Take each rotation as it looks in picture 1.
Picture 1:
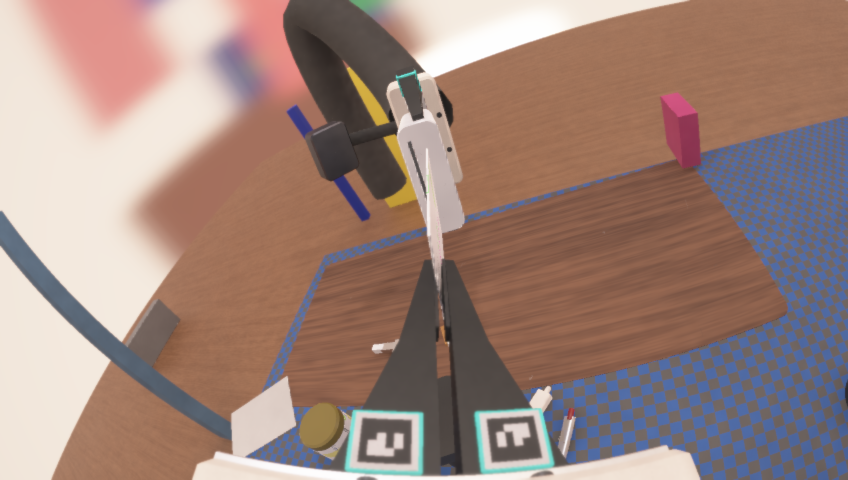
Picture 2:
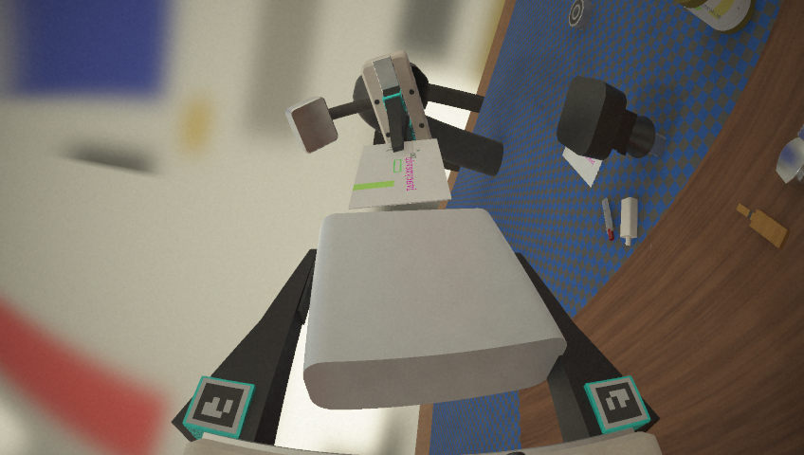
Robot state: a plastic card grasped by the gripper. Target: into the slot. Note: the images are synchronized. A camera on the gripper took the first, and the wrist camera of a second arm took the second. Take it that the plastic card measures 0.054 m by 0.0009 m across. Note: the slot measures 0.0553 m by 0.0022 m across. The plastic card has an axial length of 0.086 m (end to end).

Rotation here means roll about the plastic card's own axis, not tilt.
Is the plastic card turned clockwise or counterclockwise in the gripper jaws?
Counterclockwise
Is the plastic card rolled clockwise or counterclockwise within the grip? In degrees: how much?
11° counterclockwise
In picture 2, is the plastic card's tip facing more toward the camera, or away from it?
Toward
